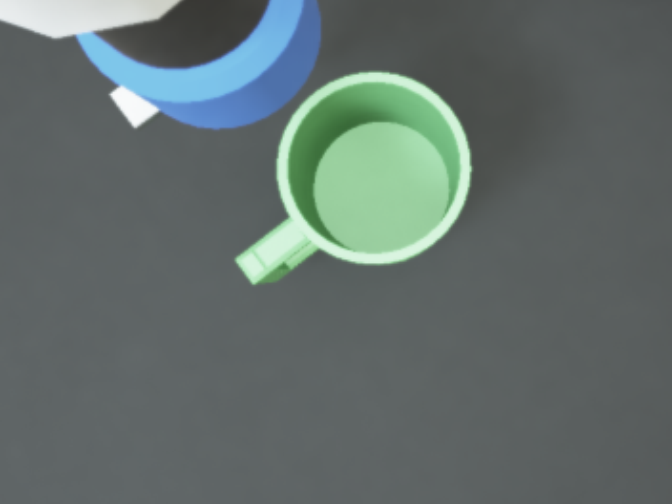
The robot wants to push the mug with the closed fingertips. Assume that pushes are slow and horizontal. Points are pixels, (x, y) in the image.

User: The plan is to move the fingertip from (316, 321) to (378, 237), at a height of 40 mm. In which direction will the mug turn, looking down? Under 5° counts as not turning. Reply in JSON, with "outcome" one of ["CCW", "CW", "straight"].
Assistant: {"outcome": "CCW"}
